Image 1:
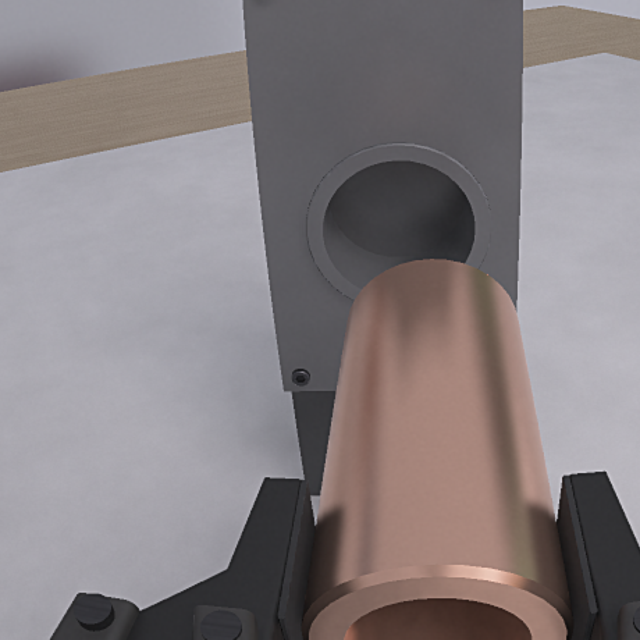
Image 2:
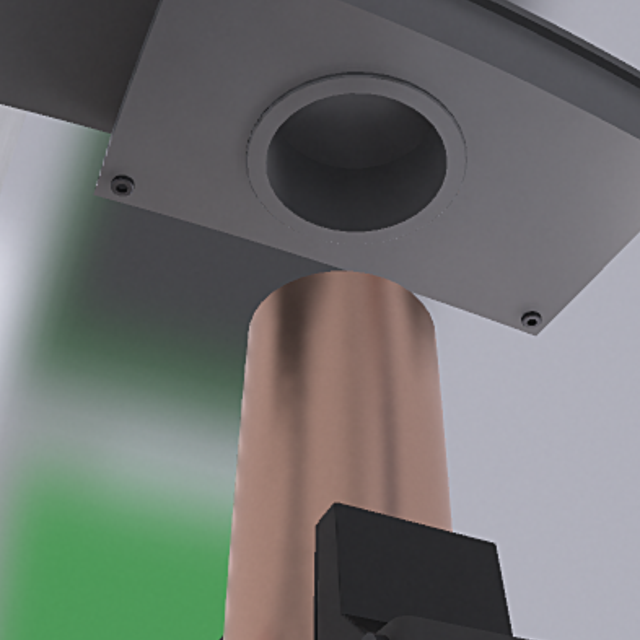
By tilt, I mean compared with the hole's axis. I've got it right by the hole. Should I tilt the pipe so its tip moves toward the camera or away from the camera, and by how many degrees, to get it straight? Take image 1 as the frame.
Tip away from the camera, 2°
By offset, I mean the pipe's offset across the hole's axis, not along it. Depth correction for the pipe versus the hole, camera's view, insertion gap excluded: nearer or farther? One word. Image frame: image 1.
nearer
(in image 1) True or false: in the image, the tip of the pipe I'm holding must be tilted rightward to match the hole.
False
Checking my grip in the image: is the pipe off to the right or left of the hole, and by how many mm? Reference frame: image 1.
Right, 5.3 mm
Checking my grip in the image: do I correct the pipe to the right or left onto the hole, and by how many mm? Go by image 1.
Left, 5.3 mm
